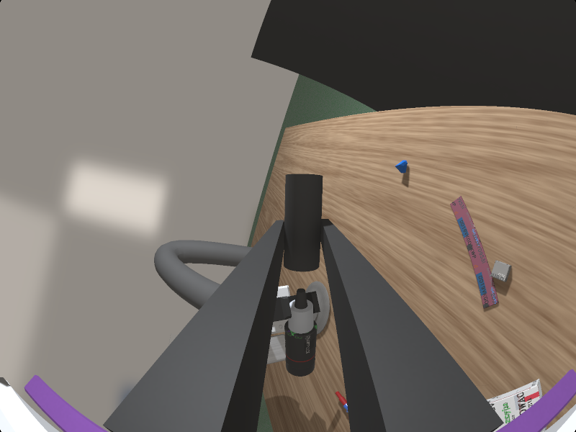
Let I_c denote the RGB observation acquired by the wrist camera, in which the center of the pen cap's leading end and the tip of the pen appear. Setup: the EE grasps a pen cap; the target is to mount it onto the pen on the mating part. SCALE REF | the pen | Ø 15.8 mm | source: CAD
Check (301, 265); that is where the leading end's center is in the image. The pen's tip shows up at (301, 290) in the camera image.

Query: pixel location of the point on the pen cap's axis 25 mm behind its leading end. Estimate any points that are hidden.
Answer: (302, 223)

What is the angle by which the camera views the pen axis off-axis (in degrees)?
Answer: 59

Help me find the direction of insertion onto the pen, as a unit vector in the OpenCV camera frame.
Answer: [0.02, 0.98, 0.21]

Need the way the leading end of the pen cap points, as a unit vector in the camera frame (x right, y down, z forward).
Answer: [-0.02, 1.00, 0.10]

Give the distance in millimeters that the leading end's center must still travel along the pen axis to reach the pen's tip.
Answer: 12.2 mm

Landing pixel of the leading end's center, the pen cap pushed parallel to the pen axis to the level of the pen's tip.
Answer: (301, 284)

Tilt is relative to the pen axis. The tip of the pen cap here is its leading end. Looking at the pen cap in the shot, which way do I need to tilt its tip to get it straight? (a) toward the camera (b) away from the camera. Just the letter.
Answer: b

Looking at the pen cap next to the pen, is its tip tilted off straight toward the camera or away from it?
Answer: Its tip is tilted off toward the camera.

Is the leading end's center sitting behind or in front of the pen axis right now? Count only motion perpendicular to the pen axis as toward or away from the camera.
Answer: behind

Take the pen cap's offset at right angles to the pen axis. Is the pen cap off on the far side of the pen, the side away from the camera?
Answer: Yes

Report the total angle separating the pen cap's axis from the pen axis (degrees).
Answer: 7
